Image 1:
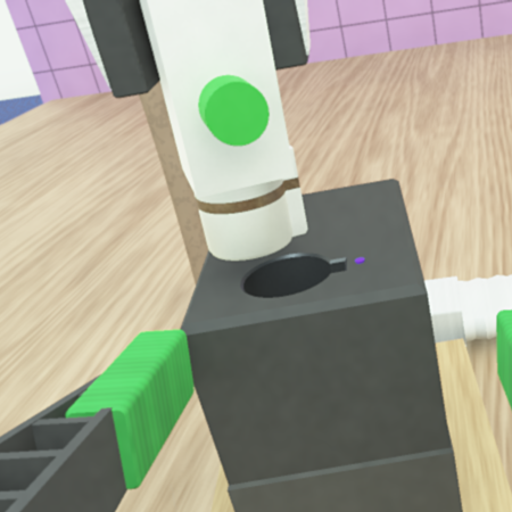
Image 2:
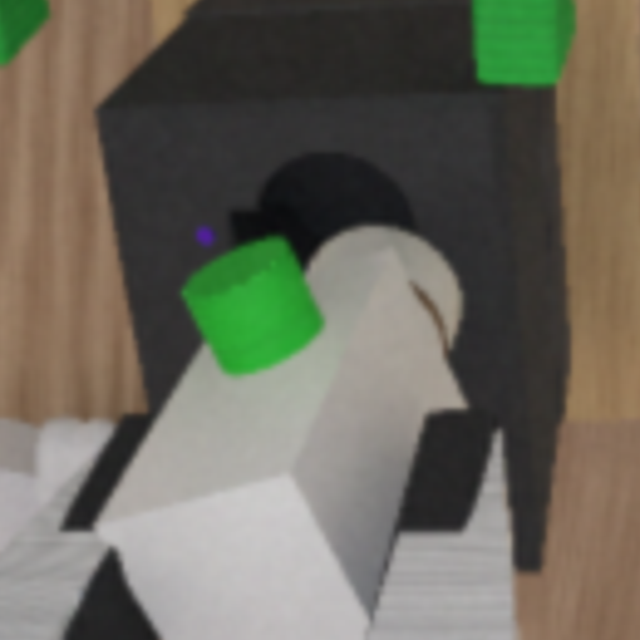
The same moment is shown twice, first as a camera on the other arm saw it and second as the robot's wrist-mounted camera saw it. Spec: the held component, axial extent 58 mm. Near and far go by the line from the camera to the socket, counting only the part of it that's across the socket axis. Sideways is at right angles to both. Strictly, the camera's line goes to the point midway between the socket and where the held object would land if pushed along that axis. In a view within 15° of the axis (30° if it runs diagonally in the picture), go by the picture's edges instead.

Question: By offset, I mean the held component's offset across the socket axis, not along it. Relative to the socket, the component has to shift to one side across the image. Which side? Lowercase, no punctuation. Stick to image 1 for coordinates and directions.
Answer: right
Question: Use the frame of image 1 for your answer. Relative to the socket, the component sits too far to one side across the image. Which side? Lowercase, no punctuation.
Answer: left
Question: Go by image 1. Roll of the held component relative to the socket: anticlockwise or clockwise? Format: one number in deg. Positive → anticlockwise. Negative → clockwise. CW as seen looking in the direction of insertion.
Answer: 17
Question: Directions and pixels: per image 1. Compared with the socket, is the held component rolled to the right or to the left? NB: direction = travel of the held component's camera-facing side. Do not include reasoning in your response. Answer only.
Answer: right
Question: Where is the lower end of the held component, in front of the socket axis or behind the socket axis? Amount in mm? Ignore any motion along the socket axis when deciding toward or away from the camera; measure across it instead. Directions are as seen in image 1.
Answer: behind, 7 mm
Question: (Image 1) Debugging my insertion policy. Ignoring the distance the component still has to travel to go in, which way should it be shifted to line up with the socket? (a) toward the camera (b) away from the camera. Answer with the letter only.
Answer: a
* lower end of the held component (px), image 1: (251, 242)
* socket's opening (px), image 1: (286, 274)
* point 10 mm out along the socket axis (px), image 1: (276, 231)
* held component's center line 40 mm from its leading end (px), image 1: (208, 49)
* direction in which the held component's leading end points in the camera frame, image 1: [0.12, 0.88, 0.45]
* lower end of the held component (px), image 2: (384, 295)
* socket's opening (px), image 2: (333, 231)
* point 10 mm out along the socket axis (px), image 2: (315, 267)
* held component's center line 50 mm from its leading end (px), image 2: (272, 552)
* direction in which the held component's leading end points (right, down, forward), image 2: [0.03, -0.42, 0.91]
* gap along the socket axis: 6 mm
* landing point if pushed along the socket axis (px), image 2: (392, 273)
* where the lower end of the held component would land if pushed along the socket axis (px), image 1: (258, 268)
